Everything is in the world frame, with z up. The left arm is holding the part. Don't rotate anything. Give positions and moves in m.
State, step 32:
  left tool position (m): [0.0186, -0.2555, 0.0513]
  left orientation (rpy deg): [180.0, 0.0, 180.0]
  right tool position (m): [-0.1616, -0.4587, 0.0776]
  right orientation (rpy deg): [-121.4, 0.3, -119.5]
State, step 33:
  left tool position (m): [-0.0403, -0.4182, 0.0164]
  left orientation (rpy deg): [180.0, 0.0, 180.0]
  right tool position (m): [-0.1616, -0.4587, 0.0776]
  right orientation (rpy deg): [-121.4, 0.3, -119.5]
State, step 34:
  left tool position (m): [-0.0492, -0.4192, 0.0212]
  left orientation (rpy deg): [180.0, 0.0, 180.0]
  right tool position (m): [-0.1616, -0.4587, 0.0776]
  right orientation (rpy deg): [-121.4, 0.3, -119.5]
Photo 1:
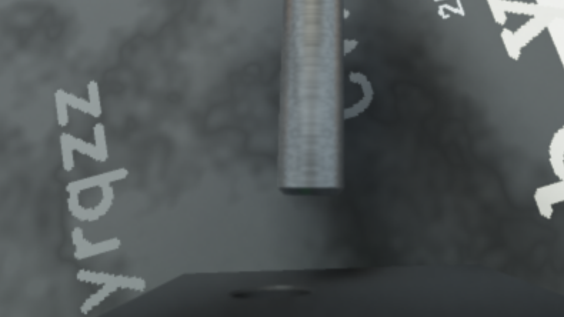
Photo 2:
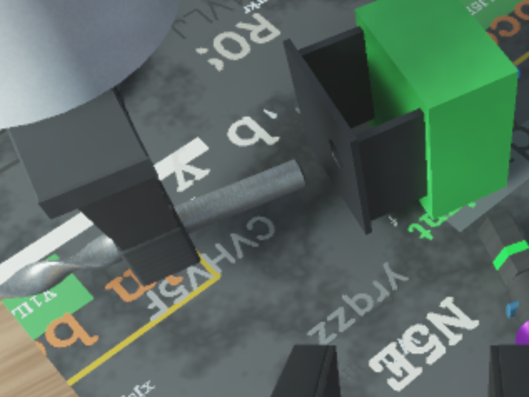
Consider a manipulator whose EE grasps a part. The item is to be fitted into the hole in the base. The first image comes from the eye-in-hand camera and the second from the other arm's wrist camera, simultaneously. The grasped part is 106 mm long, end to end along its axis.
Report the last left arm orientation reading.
[180.0, 0.0, 180.0]
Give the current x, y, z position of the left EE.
[-0.0492, -0.4192, 0.0212]
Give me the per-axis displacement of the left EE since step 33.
[-0.0089, -0.0010, 0.0048]
